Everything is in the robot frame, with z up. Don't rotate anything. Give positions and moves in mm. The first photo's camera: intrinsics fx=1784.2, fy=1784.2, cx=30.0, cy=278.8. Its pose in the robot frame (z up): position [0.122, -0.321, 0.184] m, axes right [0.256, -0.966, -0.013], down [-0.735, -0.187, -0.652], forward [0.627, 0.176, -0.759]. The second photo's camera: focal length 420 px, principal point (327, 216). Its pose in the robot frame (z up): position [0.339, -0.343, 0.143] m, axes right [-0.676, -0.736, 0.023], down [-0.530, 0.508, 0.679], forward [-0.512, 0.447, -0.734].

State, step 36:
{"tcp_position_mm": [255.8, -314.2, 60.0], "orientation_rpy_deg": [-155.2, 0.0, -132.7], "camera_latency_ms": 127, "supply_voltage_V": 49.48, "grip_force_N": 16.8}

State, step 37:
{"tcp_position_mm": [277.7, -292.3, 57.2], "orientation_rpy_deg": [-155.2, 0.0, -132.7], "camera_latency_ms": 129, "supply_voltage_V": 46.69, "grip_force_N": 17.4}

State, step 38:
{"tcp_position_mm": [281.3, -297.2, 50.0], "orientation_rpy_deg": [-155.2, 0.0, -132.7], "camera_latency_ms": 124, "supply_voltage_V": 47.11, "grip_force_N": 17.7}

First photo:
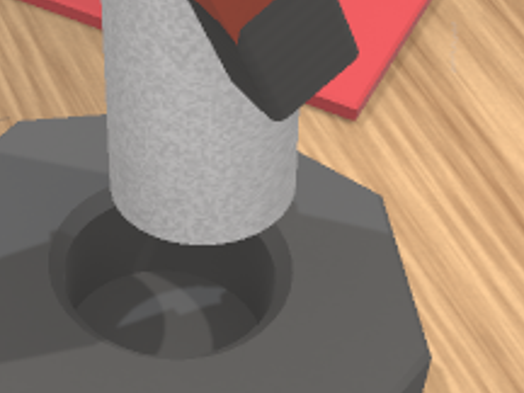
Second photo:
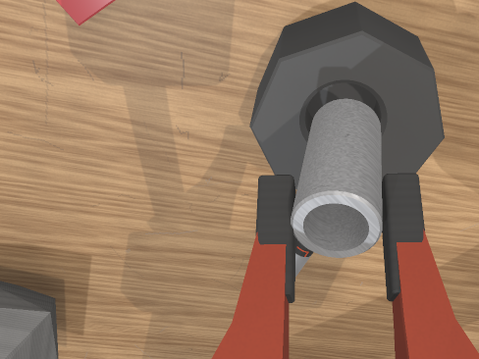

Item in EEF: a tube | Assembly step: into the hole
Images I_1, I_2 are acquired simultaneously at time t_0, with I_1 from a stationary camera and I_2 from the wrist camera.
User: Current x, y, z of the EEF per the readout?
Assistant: [281.3, -297.2, 50.0]
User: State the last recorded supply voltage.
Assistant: 47.11 V
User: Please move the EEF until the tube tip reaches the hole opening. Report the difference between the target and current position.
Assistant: [-3.0, 2.9, -13.2]
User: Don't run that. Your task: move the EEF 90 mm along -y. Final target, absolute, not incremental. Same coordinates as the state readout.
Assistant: [281.3, -387.2, 50.0]
